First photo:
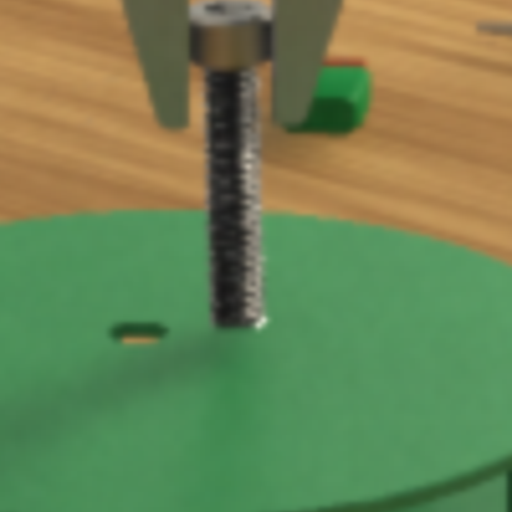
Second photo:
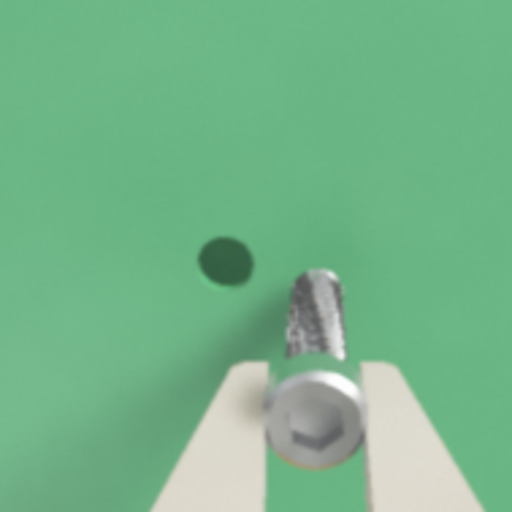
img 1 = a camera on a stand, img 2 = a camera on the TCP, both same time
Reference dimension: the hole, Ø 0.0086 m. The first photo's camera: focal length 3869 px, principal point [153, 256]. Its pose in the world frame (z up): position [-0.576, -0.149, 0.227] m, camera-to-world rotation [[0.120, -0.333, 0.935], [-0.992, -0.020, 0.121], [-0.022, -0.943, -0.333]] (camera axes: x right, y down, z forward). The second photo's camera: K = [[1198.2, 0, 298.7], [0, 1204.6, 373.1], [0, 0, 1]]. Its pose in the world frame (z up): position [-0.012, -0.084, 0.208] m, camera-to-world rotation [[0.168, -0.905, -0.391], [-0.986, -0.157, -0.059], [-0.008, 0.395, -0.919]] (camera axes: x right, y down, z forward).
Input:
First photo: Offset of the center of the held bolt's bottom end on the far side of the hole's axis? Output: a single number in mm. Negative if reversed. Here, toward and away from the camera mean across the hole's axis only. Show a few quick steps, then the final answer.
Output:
The first photo: tip at [236, 322], hole at [138, 332]
The second photo: tip at [316, 293], hole at [225, 264]
Let g be the gap along the axis, d the offset away from the first photo's camera, and s the offset to the right in the first photo
s ≈ 13.9 mm
In the first photo it looks 1.0 mm out along the axis: 0.94 g + 0.35 d = 1.0
In the second photo it looks 1.4 mm out along the axis: 0.32 g - 0.93 d - 0.16 s = 1.4
Solving: g = 2.2 mm, d = -3.1 mm
Answer: -3.1
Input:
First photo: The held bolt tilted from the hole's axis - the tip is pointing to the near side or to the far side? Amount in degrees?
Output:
0°
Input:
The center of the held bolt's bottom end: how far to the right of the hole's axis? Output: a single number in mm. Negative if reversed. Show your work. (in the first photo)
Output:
Tip at [236, 322], hole at [138, 332]
Gap along the axis ≈ 2.3 mm
Pushed straight in, it lands at [237, 337]
Its miss has a component of 98.9 px right
Scale that way ≈ 7.11 px/mm
Offset = 98.9 / 7.11 = 13.9 mm
Answer: 13.9
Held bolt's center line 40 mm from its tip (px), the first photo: [229, 47]
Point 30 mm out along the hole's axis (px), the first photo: [132, 129]
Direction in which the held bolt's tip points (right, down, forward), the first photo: [0.03, 0.94, 0.33]
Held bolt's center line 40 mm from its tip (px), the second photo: [315, 404]
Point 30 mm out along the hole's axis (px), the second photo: [210, 338]
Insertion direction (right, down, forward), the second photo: [0.01, -0.39, 0.92]
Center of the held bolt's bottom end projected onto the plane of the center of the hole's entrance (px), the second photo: [316, 288]
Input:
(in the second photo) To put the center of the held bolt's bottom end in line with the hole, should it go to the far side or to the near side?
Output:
Near side
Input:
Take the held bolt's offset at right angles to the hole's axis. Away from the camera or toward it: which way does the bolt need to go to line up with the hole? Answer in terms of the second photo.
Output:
toward
